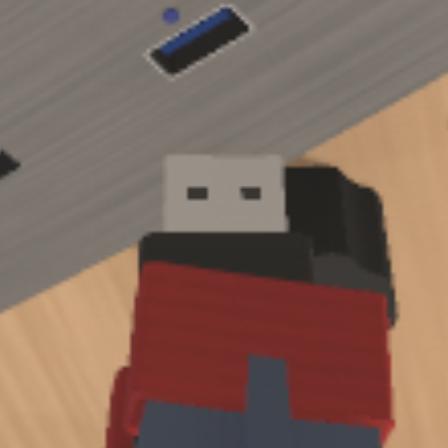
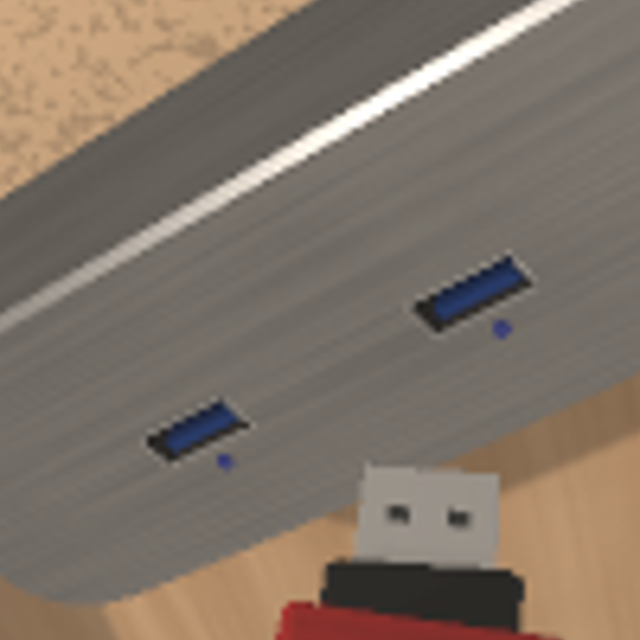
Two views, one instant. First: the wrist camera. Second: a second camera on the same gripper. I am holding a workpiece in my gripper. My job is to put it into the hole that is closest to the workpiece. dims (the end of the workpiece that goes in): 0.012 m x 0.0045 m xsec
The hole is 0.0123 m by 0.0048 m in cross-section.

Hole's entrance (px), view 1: [199, 41]
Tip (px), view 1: [223, 169]
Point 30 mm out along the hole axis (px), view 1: [199, 231]
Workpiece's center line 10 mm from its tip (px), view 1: [224, 240]
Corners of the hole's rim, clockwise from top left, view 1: [145, 53], [228, 4], [253, 29], [171, 77]
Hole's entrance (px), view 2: [471, 296]
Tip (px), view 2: [431, 484]
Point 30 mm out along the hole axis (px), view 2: [456, 530]
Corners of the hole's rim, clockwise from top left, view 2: [407, 306], [508, 254], [536, 285], [436, 335]
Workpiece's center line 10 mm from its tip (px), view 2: [424, 571]
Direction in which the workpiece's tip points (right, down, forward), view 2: [0.05, -0.56, 0.83]
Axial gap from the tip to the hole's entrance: 23.1 mm
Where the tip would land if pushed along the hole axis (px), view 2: [446, 310]
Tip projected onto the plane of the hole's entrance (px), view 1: [220, 28]

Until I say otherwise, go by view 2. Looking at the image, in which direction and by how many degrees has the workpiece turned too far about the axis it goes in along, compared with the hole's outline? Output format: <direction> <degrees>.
clockwise 38.7

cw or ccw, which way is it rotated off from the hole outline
cw

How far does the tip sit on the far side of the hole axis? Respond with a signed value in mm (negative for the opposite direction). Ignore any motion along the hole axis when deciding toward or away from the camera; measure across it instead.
+2.1

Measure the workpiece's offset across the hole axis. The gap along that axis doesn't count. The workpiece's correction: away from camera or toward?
Toward the camera.
